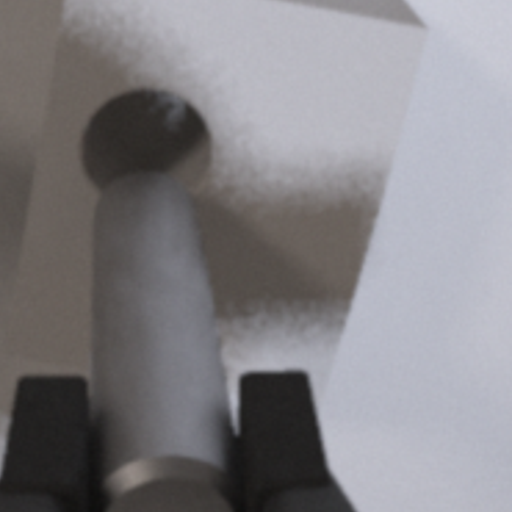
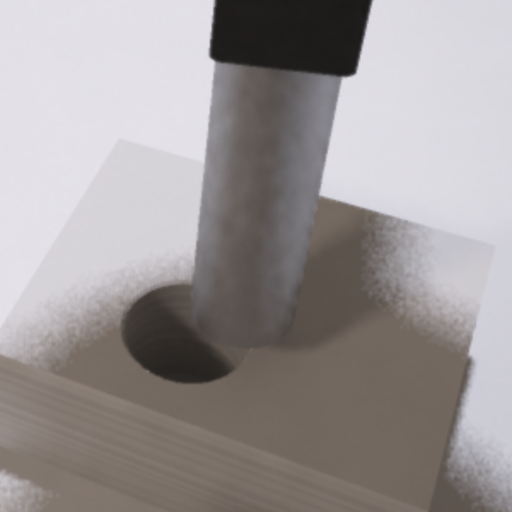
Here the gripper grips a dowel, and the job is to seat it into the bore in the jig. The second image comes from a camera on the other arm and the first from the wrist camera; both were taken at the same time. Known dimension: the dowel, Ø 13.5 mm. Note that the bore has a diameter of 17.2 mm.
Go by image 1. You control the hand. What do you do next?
Move the dowel 7 mm to the near side. Then push it straight in.
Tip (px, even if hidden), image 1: (145, 215)
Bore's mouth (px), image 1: (147, 151)
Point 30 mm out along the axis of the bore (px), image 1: (146, 255)
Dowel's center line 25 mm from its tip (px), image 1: (152, 308)
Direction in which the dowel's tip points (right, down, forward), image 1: [0.01, -0.27, 0.96]
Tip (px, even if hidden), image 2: (241, 315)
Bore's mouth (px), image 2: (187, 330)
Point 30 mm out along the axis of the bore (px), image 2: (205, 167)
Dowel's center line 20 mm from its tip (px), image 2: (257, 203)
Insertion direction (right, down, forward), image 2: [0.03, 0.71, 0.70]
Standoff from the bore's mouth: 5 mm
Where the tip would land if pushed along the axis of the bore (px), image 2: (237, 340)
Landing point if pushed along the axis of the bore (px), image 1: (145, 198)
